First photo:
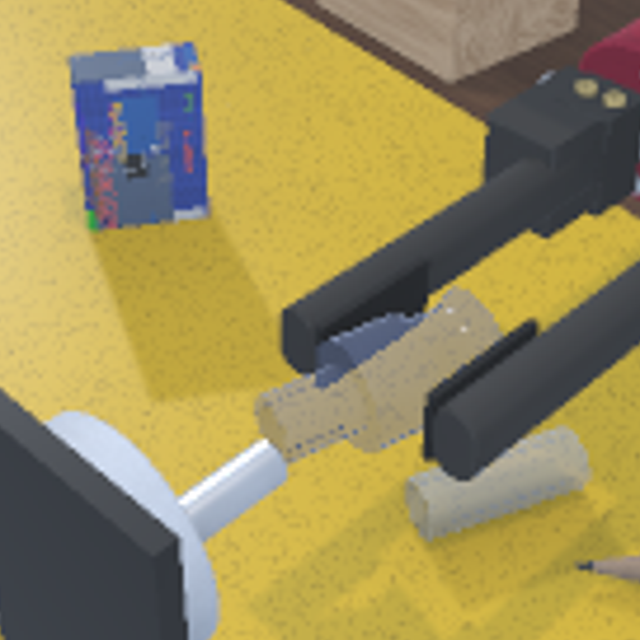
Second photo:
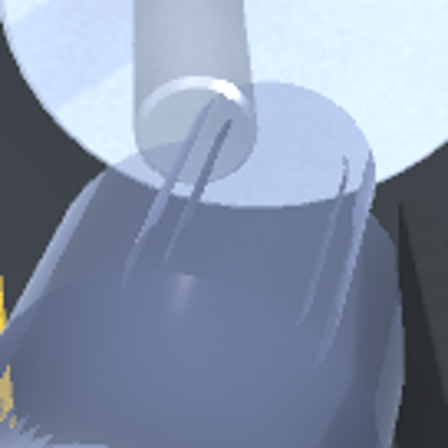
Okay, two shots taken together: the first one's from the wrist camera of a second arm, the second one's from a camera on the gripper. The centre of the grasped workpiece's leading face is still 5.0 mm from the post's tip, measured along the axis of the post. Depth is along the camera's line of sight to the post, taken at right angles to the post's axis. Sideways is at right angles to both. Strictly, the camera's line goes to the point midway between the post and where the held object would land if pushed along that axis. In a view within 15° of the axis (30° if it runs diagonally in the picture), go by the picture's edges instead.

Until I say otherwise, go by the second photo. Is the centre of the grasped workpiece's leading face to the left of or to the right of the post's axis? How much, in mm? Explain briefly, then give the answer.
Leading end at (278, 167), post at (196, 135)
Gap along the axis ≈ 5.0 mm
Pushed straight on, it lands at (274, 131)
Its miss has a component of 77.9 px to the right
Scale that way ≈ 13.56 px/mm
Offset = 77.9 / 13.56 = 5.7 mm
=> Right, 5.7 mm
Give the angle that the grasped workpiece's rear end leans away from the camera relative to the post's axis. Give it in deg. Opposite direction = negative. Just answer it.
-2
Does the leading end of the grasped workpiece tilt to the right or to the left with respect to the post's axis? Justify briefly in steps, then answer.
Leading end at (278, 167)
20 mm back along its center line: (219, 328)
If it were straight, that would be at (301, 336)
The difference has a component of 80.5 px to the left
At about 16.17 px/mm, that's 80.5 / 16.17 = 5.0 mm
Its rear end leans asin(5.0 / 20) = 14° that way, so its leading end points to the right
=> Right
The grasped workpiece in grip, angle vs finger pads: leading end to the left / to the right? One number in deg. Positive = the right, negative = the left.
+15
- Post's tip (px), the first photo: (273, 460)
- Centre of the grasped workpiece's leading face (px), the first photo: (271, 430)
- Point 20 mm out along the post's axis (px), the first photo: (347, 406)
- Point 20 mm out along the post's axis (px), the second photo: (205, 293)
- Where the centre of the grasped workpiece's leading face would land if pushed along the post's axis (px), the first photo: (252, 444)
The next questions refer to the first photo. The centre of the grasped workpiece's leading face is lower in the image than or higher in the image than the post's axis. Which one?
Higher
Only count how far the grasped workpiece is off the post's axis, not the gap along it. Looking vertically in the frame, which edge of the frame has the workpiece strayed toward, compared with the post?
The top edge
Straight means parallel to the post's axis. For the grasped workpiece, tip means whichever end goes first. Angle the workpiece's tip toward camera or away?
toward
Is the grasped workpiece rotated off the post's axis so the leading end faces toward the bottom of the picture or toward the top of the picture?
Up
